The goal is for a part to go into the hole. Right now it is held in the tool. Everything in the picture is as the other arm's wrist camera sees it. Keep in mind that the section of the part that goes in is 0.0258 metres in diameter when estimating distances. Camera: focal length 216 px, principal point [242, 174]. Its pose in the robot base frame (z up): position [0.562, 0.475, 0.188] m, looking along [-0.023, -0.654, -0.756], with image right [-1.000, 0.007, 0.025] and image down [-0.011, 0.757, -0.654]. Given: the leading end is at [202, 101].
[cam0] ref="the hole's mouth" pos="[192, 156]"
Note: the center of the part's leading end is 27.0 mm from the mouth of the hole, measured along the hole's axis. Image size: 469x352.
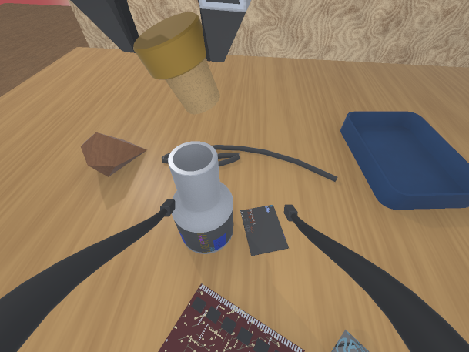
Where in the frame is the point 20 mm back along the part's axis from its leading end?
[187, 72]
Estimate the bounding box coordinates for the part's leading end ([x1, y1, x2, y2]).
[185, 89, 219, 114]
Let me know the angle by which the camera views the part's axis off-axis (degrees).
60°
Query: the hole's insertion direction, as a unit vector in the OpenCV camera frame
[-0.03, 0.65, 0.76]
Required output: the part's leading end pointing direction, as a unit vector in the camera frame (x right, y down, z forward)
[0.30, 0.56, 0.77]
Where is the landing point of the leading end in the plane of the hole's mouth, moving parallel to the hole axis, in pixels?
[206, 134]
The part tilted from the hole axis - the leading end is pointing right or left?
right
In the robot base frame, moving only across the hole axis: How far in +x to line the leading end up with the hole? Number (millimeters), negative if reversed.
6.8
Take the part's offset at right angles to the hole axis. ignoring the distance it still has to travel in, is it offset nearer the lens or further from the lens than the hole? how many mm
further from the lens, 21.4 mm
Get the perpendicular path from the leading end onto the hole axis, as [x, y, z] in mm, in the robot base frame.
[6.8, 23.5, 0.0]
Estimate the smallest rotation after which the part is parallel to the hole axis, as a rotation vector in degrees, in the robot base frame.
[5, -19, 0]
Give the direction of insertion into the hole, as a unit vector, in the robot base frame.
[0.00, 0.00, -1.00]
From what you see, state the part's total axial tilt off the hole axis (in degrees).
19°
